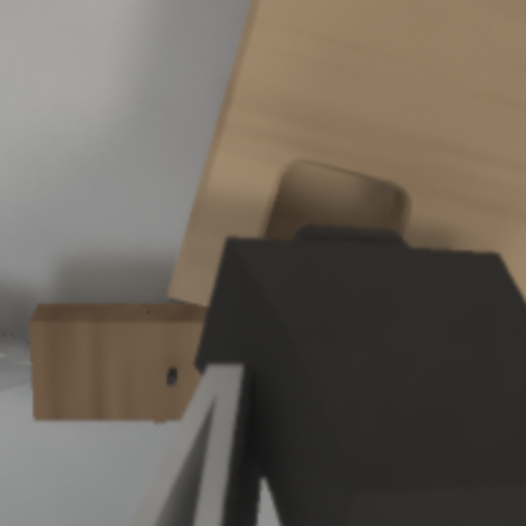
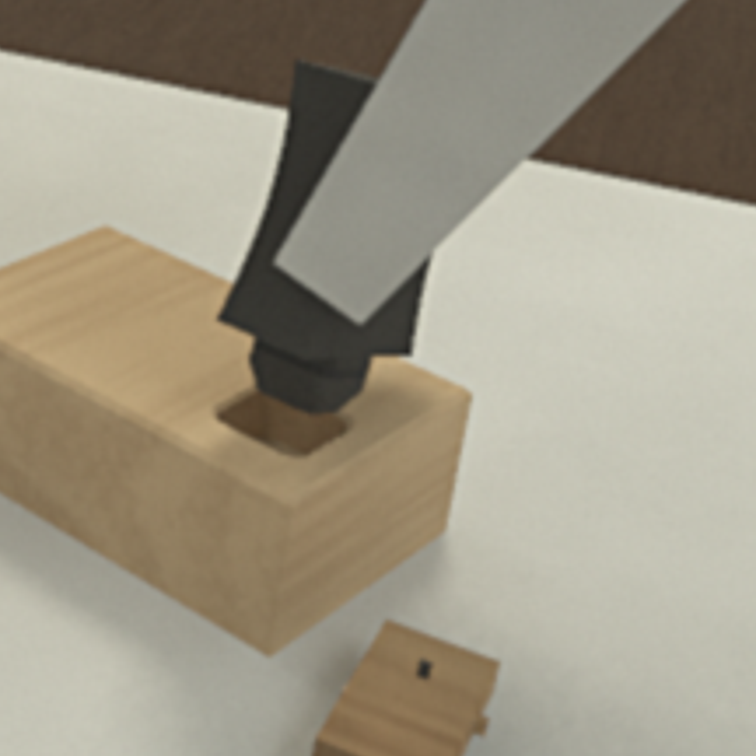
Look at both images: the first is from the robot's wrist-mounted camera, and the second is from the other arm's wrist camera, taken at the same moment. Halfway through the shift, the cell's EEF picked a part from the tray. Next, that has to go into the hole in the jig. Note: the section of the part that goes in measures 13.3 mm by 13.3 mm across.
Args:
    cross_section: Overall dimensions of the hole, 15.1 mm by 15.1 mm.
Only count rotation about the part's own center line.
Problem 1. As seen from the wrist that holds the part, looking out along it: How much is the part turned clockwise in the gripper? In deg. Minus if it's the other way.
17
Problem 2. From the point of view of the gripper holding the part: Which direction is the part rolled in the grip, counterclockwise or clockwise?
clockwise
